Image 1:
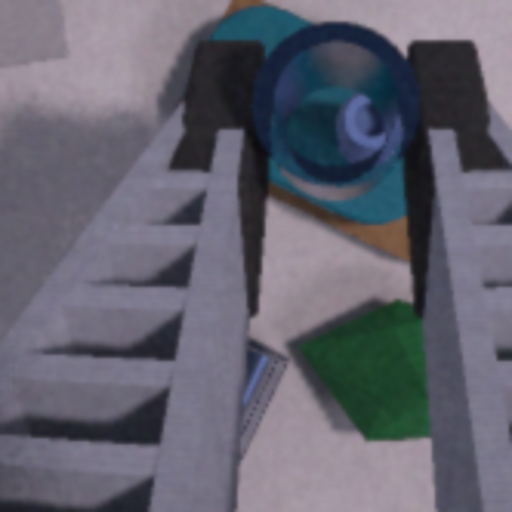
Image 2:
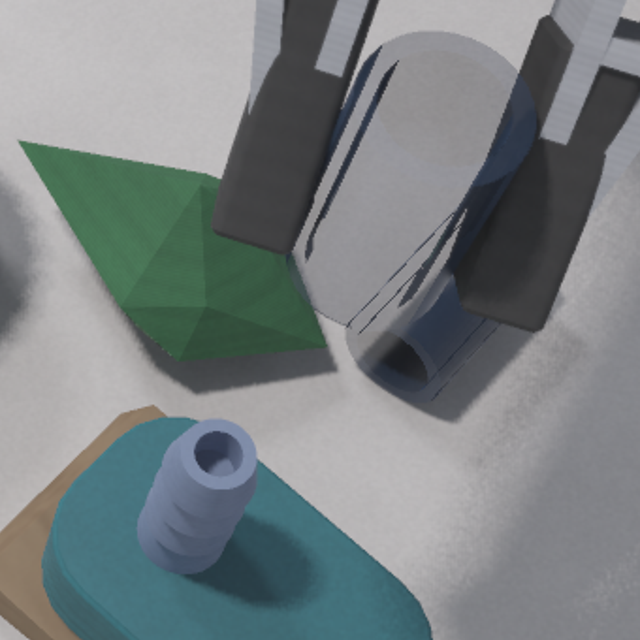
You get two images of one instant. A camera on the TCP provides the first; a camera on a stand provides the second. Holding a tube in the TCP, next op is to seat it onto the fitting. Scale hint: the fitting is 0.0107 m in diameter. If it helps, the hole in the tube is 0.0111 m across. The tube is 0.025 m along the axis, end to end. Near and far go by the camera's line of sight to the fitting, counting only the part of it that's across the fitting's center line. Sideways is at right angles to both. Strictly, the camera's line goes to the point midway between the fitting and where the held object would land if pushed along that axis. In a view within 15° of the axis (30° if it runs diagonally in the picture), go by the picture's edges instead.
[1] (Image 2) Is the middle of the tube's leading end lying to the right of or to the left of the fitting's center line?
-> right

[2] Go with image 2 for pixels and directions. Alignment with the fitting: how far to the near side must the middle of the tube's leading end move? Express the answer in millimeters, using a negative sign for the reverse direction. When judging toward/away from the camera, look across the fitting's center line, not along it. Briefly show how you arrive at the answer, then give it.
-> Leading end at [364, 260], fitting at [218, 453]
Gap along the axis ≈ 35.2 mm
Pushed straight on, it lands at [281, 419]
Its miss has a component of 58.8 px to the far side
Scale that way ≈ 8.27 px/mm
Offset = 58.8 / 8.27 = 7.1 mm
Answer: 7.1
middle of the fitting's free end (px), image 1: [372, 119]
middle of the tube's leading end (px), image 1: [336, 135]
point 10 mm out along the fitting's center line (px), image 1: [375, 110]
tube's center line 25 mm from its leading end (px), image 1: [336, 103]
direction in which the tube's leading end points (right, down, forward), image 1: [0.00, 0.23, 0.97]
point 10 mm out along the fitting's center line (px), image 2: [237, 415]
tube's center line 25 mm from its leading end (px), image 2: [444, 108]
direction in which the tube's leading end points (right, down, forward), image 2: [-0.07, 0.40, 0.91]
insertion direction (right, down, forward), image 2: [-0.07, 0.40, 0.91]
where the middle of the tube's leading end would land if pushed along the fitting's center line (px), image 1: [336, 161]
